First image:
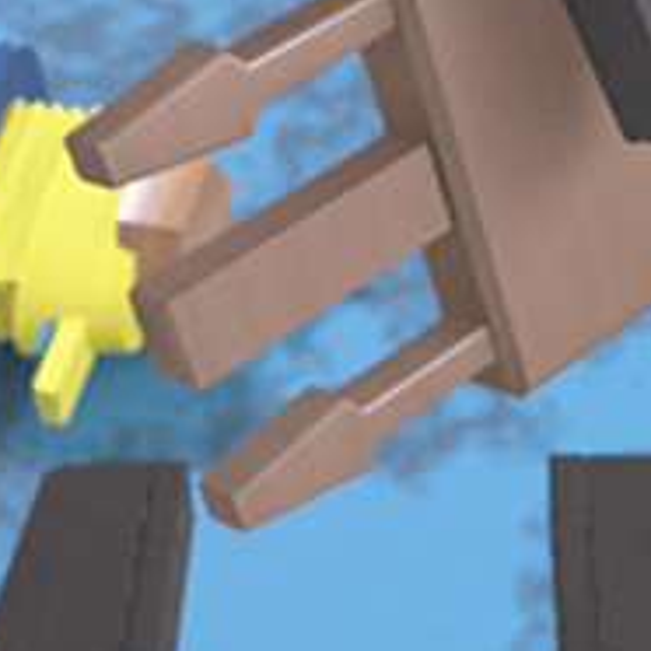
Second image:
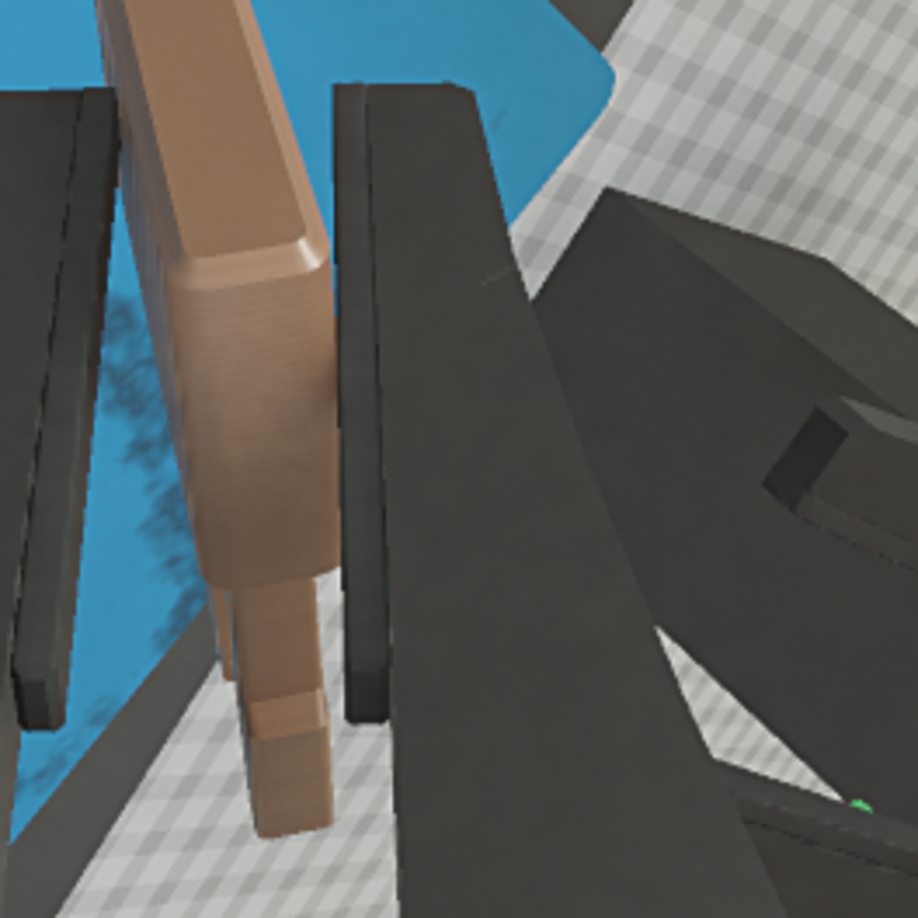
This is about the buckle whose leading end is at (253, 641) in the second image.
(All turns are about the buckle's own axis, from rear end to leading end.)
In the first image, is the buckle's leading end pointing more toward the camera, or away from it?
Toward
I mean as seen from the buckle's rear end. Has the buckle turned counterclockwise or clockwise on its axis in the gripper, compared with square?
Counterclockwise
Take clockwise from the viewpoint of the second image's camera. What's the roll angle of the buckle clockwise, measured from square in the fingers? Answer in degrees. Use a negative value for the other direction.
-11
